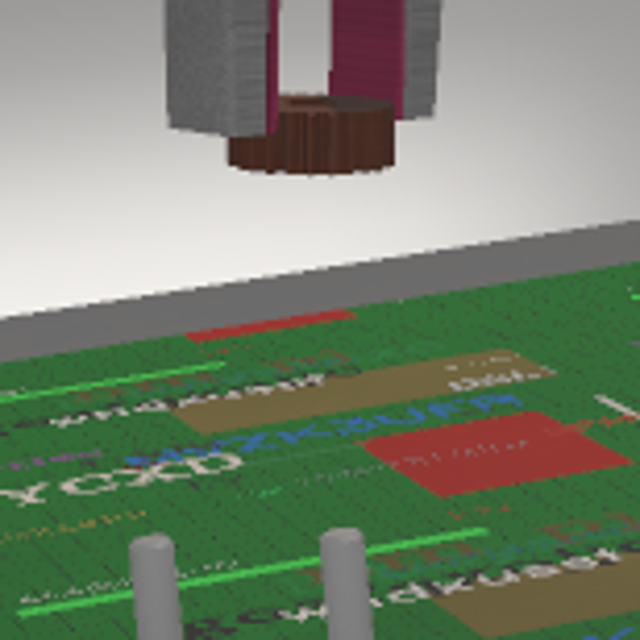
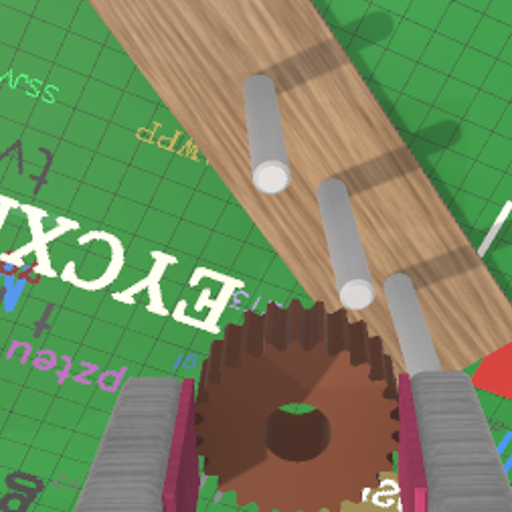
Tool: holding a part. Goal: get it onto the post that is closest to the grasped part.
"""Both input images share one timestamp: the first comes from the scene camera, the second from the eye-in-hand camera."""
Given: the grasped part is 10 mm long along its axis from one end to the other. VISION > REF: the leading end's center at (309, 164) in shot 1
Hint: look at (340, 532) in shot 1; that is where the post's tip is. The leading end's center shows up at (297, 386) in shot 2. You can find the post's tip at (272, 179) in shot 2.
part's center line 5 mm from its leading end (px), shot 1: (310, 132)
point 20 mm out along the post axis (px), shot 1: (328, 409)
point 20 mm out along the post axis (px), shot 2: (280, 235)
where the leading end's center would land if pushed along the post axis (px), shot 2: (268, 177)
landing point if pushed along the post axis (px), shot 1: (346, 531)
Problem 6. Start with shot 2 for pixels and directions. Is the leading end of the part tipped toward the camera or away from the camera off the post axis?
away
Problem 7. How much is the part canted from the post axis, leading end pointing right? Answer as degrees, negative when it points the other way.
5
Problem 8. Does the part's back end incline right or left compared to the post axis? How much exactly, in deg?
left, 5 degrees
